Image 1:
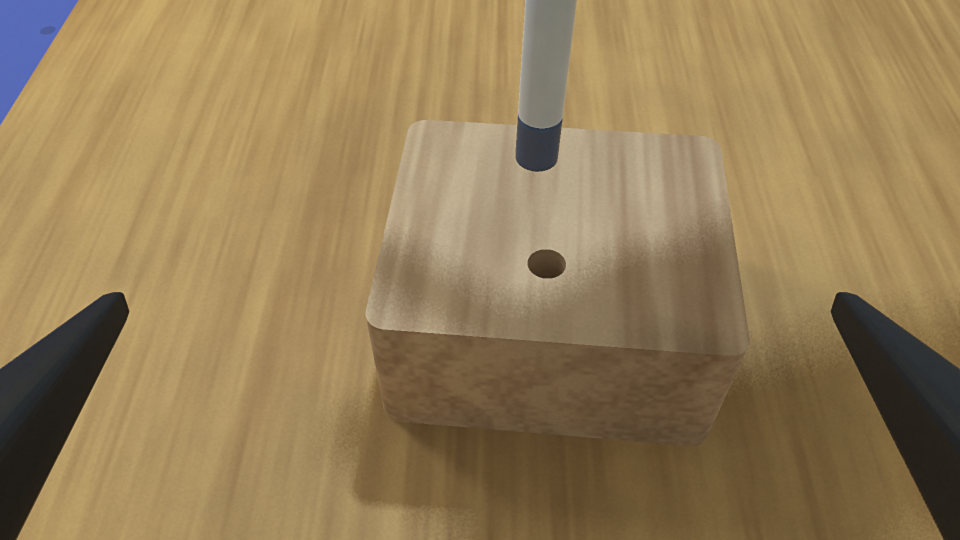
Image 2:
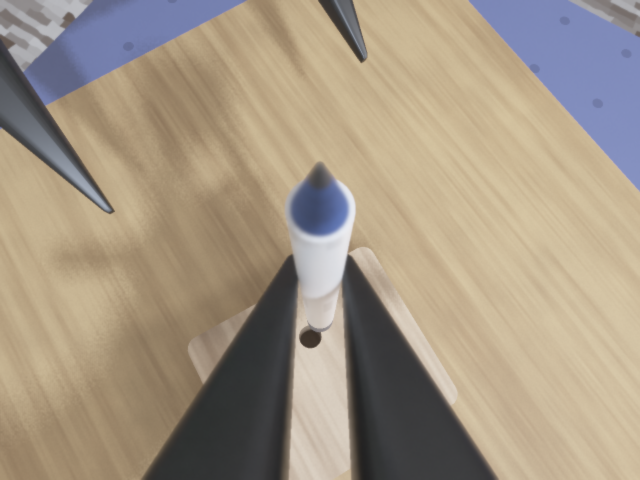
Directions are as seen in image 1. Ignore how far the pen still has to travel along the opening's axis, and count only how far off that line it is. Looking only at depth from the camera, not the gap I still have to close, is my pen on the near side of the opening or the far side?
It's on the near side.

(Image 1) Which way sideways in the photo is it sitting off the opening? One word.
left

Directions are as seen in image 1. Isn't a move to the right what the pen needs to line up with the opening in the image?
Yes
